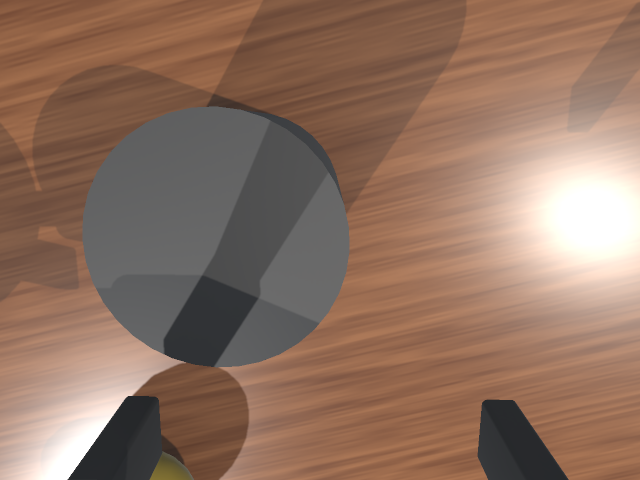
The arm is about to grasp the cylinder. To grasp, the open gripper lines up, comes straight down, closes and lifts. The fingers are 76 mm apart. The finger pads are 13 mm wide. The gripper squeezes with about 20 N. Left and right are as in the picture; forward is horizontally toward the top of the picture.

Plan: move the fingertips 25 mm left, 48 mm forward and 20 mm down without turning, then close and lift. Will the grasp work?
Yes.
